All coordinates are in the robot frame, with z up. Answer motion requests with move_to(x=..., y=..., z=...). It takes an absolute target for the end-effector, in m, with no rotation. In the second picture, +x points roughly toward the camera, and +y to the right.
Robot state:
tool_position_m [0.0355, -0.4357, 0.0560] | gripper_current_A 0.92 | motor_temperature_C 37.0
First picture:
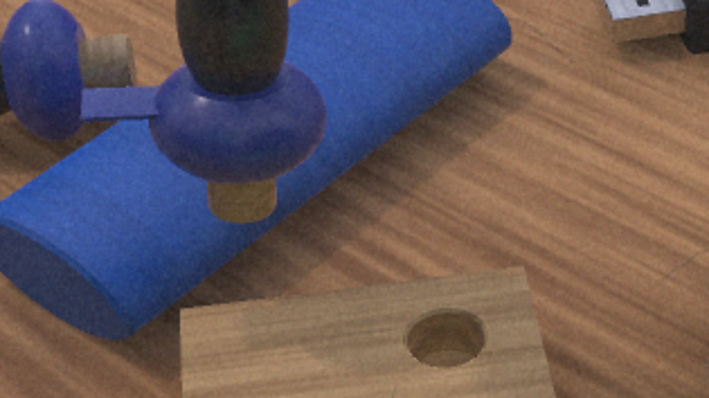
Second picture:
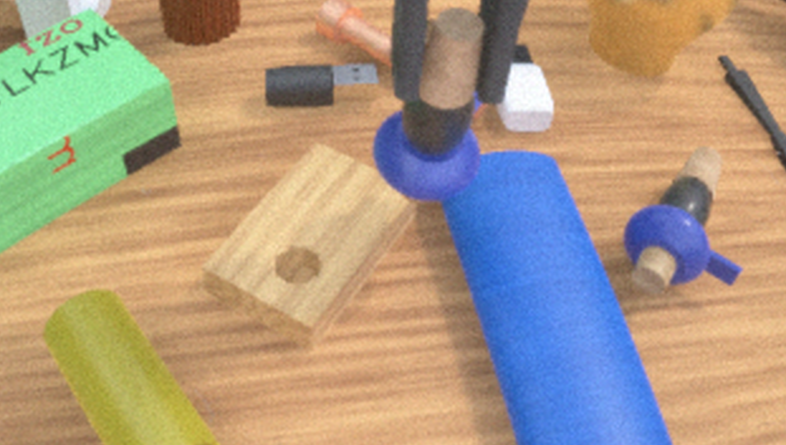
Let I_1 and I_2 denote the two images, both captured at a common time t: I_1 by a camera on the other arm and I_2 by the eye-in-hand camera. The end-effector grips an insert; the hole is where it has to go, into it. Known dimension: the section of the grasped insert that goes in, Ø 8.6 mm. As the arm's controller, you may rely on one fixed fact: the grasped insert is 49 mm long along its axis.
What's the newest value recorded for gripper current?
0.92 A

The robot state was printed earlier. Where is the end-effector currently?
[0.0355, -0.4357, 0.0560]

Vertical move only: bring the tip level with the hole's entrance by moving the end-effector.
move_to(x=0.0355, y=-0.4357, z=0.0434)
